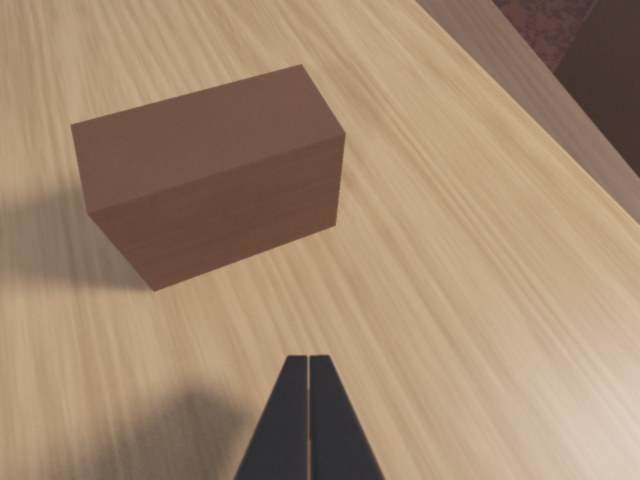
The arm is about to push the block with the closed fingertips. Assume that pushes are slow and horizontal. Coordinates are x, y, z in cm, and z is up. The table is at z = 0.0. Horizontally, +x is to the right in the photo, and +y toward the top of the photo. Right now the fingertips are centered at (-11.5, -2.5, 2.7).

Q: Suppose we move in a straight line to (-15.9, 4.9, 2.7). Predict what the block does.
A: It slides, and turns clockwise by about 40° (seen from above).

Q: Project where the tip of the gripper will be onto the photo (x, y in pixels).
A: (188, 162)

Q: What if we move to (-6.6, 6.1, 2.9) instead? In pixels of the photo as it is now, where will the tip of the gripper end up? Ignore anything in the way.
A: (442, 138)

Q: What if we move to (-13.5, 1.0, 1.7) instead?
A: (250, 274)
